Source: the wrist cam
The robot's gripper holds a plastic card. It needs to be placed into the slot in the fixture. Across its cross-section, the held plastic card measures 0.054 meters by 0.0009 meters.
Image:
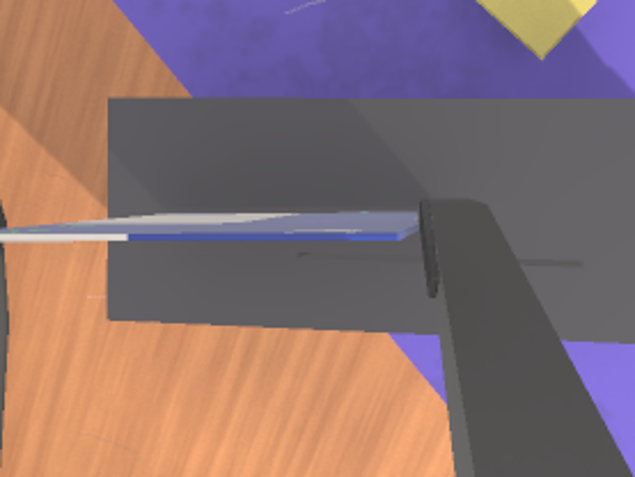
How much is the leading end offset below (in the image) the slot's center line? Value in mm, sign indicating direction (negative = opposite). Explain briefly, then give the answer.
Leading end at (302, 215), slot at (437, 259)
Gap along the axis ≈ 1.4 mm
Pushed straight in, it lands at (304, 215)
Its miss has a component of 43.1 px toward the top of the picture
Scale that way ≈ 5.19 px/mm
Offset = 43.1 / 5.19 = 8.3 mm
Answer: -8.3
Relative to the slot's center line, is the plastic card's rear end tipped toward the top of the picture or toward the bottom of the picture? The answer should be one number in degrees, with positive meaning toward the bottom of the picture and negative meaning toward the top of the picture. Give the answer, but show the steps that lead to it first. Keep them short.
Leading end at (302, 215)
50 mm back along its center line: (238, 225)
If it were straight, that would be at (238, 225)
The difference has a component of 0.0 px toward the bottom of the picture
At about 6.8 px/mm, that's 0.0 / 6.8 = 0.0 mm
Its rear end leans asin(0.0 / 50) = 0° that way
Answer: 0
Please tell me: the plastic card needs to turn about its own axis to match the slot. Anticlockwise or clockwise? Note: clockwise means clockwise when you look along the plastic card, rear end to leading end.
clockwise
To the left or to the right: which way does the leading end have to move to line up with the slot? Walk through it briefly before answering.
Leading end at (302, 215), slot at (437, 259)
Gap along the axis ≈ 1.4 mm
Pushed straight in, it lands at (304, 215)
Its miss has a component of 133.0 px to the left
Scale that way ≈ 5.17 px/mm
Offset = 133.0 / 5.17 = 25.7 mm
Answer: right
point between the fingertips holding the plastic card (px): (212, 210)
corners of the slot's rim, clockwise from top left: (302, 251), (578, 260), (578, 267), (302, 258)
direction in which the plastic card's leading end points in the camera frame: [0.19, -0.07, 0.98]
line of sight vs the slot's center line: 5 deg
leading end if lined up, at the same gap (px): (436, 259)
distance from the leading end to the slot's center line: 27.0 mm
